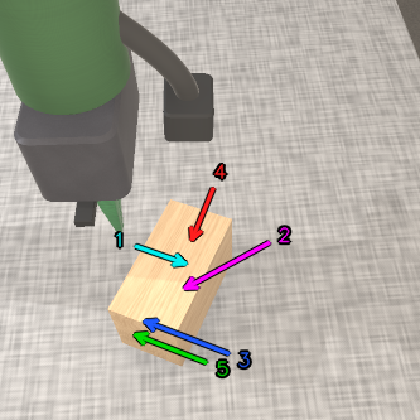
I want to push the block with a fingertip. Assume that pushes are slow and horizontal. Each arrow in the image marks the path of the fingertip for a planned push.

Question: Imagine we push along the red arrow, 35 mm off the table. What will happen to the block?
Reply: It slides along with almost no turn.
